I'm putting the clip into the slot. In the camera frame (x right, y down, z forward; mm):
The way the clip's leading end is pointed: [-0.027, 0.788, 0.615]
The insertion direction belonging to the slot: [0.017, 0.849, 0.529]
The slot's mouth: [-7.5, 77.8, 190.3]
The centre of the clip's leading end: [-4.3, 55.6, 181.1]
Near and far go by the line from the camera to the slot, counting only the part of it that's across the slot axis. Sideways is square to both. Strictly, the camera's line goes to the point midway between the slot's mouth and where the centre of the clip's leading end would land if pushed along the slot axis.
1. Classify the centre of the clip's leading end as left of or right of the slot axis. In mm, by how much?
Right, 3.9 mm

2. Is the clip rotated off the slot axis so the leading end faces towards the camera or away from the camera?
Away

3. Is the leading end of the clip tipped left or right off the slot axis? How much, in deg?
Left, 2°

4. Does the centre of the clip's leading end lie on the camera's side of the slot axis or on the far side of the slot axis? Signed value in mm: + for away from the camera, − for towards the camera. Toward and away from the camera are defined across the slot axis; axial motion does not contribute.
3.7
